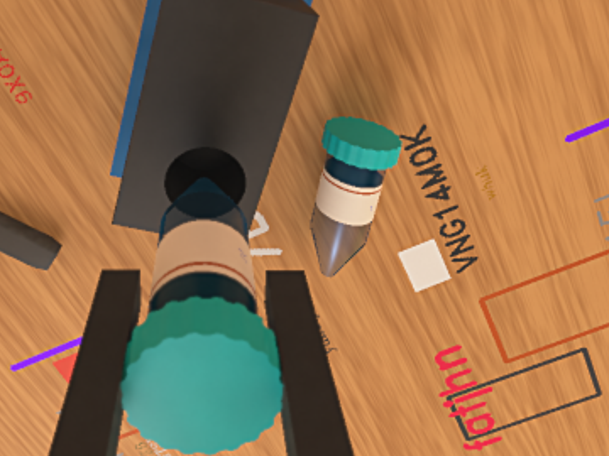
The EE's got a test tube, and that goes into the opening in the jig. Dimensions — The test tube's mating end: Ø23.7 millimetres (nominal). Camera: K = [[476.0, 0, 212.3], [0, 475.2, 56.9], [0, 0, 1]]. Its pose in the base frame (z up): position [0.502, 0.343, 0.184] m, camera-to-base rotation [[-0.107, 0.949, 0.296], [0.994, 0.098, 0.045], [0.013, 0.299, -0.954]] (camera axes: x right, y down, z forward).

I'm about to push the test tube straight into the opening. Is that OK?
Yes. It's lined up and straight, so push it straight in.
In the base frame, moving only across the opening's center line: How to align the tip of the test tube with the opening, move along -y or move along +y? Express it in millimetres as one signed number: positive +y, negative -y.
0.5
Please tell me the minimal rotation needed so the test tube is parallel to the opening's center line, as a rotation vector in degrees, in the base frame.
[0, 0, 0]
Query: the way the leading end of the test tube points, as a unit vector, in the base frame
[0.00, 0.00, -1.00]
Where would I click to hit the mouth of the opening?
[205, 183]
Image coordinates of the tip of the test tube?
[203, 185]
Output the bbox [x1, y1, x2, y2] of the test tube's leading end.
[194, 177, 213, 193]
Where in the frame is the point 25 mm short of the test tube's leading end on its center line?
[203, 238]
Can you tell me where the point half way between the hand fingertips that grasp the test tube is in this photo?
[203, 285]
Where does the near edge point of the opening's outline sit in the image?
[205, 147]
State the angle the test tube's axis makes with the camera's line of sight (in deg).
32.6 degrees
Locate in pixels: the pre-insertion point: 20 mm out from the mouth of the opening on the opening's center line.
[205, 223]
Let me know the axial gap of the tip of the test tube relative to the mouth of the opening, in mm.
1.8 mm
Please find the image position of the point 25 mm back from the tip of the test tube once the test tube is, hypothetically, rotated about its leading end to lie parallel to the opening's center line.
[203, 238]
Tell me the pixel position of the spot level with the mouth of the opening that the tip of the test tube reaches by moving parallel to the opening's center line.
[204, 182]
